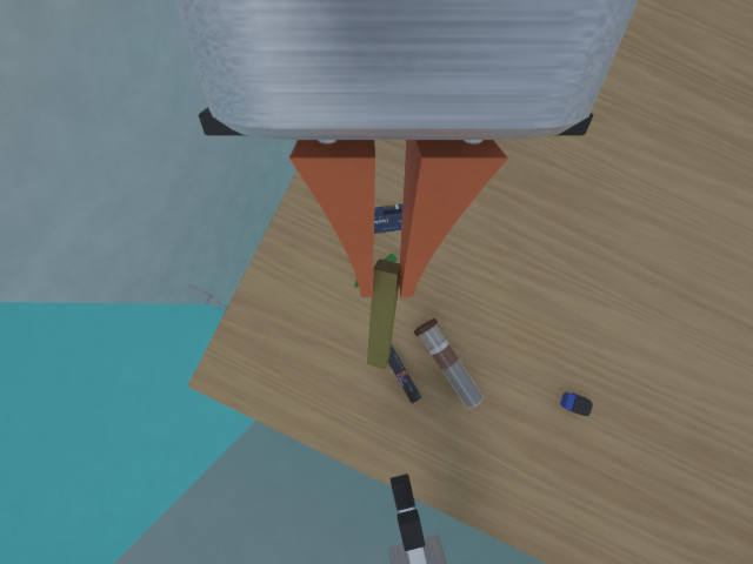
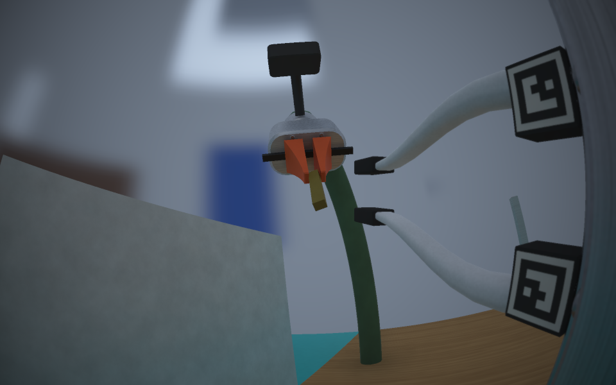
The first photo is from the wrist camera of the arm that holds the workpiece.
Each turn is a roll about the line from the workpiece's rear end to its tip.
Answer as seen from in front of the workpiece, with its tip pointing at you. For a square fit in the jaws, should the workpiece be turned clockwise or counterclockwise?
Clockwise
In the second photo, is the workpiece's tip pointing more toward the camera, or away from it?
Toward
